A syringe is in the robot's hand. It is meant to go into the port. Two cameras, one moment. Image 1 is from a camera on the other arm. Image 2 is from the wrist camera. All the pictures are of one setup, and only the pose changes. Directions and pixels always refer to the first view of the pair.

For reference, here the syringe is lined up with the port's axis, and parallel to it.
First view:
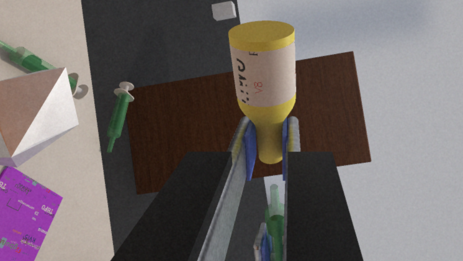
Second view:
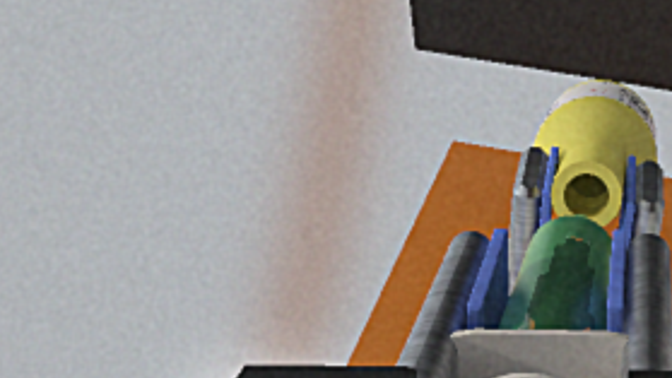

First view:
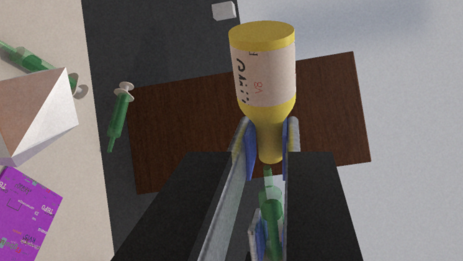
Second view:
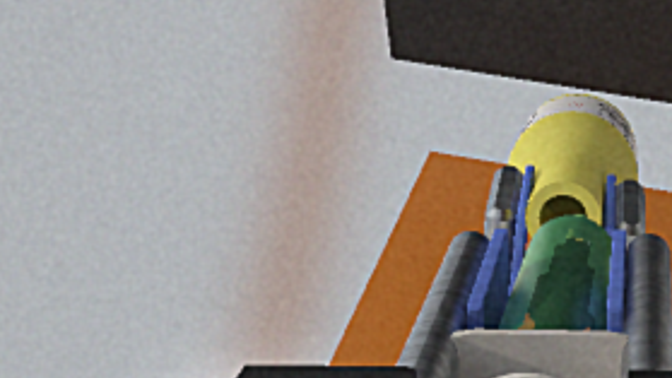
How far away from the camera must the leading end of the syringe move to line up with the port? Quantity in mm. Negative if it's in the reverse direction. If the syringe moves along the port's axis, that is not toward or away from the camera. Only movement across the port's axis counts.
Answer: -1.9
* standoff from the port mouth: 10.7 mm
